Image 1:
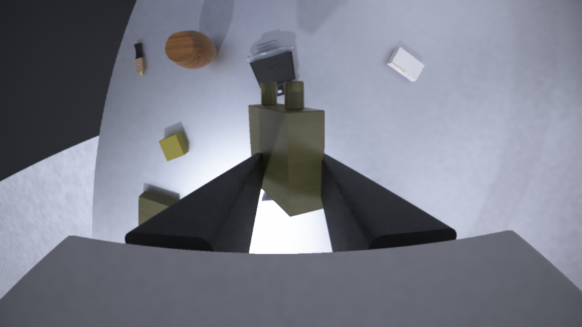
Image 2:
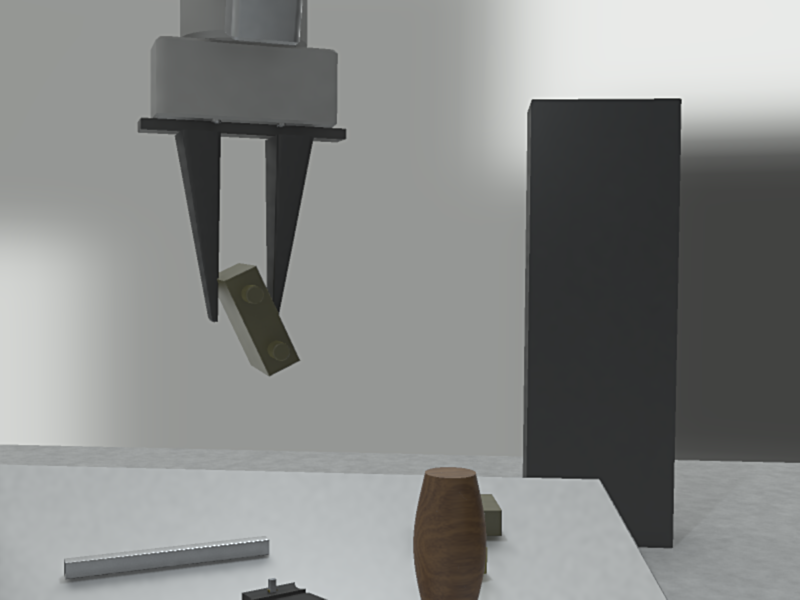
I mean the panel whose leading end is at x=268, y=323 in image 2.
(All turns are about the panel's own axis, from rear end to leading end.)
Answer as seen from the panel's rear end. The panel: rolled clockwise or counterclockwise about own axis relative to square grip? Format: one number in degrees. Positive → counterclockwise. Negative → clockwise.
-25.5
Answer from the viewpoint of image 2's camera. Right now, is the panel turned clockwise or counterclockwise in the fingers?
Counterclockwise
